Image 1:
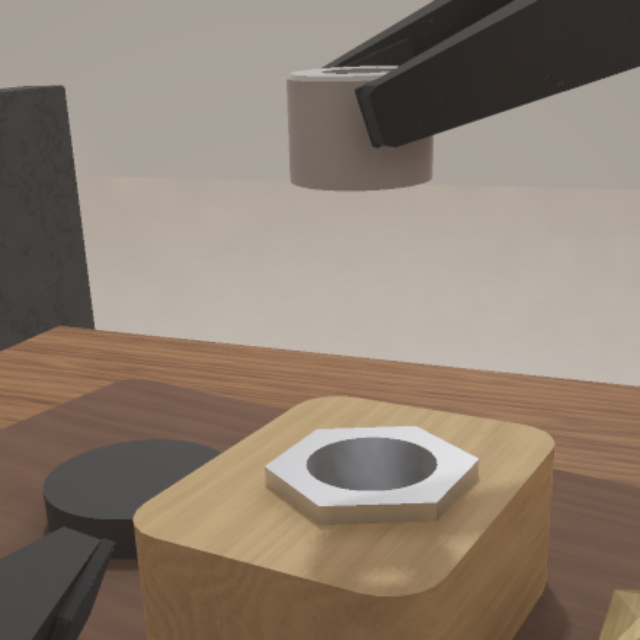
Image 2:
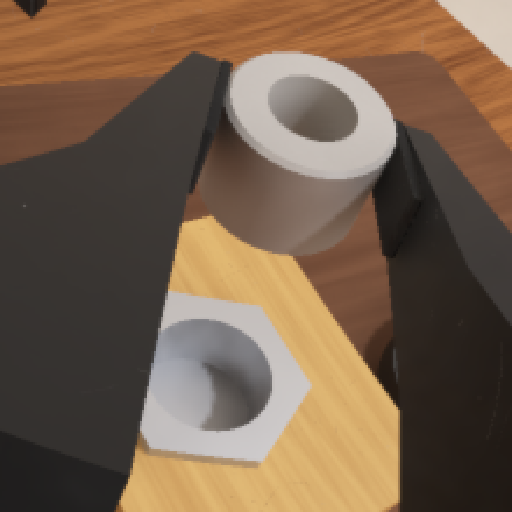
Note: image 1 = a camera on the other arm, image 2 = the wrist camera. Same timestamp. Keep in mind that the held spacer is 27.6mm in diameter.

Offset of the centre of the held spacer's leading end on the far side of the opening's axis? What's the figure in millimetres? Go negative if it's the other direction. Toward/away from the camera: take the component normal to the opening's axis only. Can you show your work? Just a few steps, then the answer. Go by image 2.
Image 2: bottom at (278, 189), opening at (209, 373)
Image 1: bottom at (361, 178), opening at (371, 462)
Let g be the gap along the axis, d the offset away from image 2's camera, and s the offset to the right in image 2
s ≈ -3.7 mm
In image 2 it looks 32.9 mm out along the axis: 0.5 g + 0.87 d + 0.02 s = 32.9
In image 1 it looks 55.3 mm out along the axis: 0.91 g - 0.09 d + 0.4 s = 55.3
Solving: g = 62.6 mm, d = 1.9 mm
=> 1.9
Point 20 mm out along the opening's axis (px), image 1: (370, 377)
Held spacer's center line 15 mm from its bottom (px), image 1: (360, 97)
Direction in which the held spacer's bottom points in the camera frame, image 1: [0.04, 0.91, 0.40]
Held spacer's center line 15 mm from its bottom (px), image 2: (304, 128)
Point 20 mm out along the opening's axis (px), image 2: (231, 331)
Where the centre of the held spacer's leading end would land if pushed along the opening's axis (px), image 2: (198, 358)
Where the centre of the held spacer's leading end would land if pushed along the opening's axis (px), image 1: (365, 470)
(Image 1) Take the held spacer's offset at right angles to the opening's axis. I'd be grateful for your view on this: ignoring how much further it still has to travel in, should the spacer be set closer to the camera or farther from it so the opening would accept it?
farther
